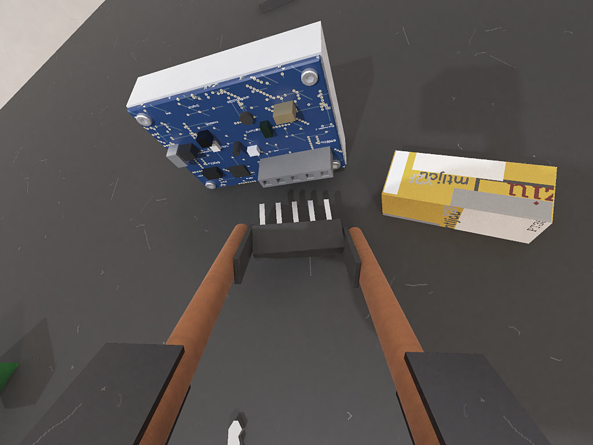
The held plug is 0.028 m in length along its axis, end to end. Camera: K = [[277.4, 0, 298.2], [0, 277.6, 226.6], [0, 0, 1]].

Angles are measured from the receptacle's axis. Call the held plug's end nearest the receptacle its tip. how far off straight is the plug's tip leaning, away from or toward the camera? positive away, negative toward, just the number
+2°
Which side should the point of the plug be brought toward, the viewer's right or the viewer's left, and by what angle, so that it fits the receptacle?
The viewer's right, 7°
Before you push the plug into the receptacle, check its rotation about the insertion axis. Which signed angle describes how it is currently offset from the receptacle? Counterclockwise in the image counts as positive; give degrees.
-18°
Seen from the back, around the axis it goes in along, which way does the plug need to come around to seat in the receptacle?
Counterclockwise
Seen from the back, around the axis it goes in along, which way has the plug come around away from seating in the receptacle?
Clockwise
